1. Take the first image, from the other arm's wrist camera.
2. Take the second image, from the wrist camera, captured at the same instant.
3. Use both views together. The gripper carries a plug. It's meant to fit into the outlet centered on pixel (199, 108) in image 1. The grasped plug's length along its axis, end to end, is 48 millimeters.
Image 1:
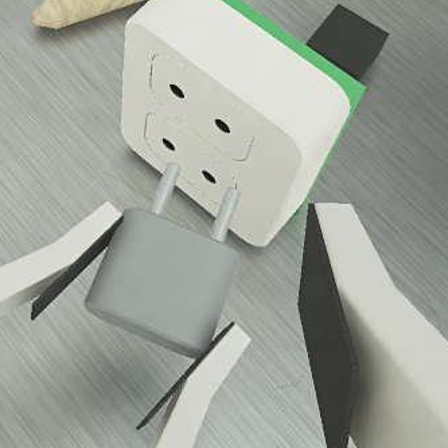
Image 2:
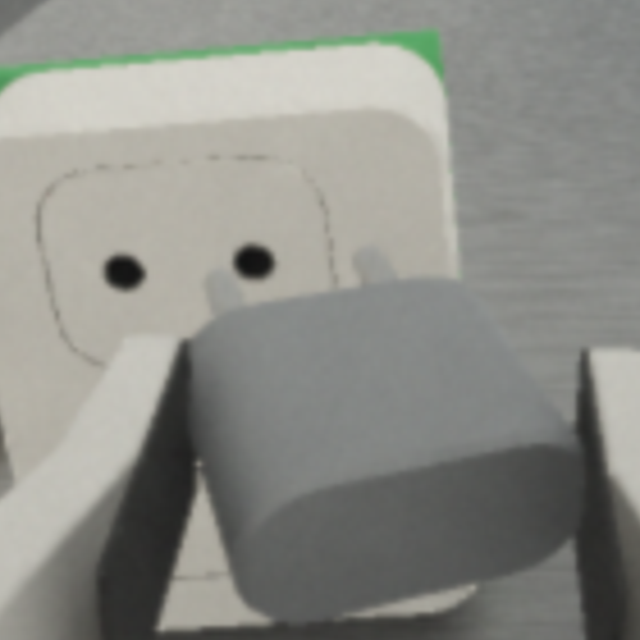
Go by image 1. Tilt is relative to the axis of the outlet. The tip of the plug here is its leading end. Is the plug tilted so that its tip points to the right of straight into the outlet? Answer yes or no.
no
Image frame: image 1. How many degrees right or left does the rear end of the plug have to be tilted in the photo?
20° left.
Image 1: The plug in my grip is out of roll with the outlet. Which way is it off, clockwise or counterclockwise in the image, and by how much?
Clockwise, by 6°.
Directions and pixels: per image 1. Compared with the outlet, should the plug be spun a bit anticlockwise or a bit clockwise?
anticlockwise
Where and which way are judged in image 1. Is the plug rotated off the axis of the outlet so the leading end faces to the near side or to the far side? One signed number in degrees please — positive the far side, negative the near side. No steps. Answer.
-1
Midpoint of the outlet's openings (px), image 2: (188,267)
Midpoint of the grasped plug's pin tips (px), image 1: (204,177)
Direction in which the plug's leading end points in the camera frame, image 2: [-0.32, -0.42, 0.85]
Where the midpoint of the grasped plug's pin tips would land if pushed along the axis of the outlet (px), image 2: (308,193)
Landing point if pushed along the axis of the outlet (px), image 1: (249,128)
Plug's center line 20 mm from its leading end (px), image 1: (180,238)
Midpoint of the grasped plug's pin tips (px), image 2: (294,269)
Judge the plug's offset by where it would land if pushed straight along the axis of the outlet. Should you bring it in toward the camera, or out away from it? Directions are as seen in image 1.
Out away from it
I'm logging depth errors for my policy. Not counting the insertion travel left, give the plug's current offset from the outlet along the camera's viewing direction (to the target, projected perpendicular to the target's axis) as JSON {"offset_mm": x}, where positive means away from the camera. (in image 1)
{"offset_mm": -14}
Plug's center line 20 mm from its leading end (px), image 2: (338,360)
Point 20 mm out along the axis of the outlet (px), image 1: (159,149)
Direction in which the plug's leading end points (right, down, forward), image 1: [0.38, -0.82, 0.42]
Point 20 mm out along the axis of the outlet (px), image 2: (163,342)
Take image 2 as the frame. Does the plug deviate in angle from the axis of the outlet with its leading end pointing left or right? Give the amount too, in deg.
20° left
